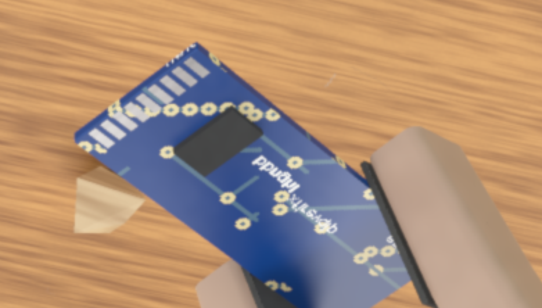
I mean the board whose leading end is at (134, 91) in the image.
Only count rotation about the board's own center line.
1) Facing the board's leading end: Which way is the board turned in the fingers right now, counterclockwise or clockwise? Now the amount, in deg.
0°
